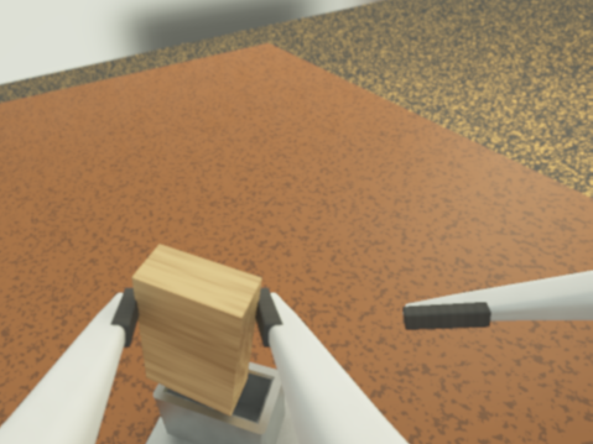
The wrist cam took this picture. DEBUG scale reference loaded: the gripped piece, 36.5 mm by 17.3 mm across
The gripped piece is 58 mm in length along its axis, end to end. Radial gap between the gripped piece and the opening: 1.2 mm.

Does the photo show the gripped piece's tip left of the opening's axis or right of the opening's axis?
left
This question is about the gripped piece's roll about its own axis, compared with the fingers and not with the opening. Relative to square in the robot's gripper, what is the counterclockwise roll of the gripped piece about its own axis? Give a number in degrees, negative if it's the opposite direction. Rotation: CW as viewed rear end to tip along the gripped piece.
-26
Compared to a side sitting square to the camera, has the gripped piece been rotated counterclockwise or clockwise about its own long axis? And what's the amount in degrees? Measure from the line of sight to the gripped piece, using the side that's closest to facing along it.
clockwise, 26°
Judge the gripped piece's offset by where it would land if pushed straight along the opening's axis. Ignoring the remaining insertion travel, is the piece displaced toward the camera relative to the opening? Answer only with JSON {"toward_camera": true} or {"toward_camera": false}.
{"toward_camera": false}
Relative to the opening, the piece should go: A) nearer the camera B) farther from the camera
A
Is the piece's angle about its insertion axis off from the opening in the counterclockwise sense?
No.
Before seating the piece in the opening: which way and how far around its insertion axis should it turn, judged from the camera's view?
counterclockwise 2°
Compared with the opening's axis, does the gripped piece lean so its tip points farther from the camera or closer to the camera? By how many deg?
farther, 5°
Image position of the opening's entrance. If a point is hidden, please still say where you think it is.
(218, 384)
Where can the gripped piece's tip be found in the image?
(196, 378)
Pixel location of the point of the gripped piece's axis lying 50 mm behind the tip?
(196, 295)
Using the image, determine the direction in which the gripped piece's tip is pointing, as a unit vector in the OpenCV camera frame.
[0.00, 0.75, 0.66]
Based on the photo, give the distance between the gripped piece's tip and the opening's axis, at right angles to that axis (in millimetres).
8.1 mm
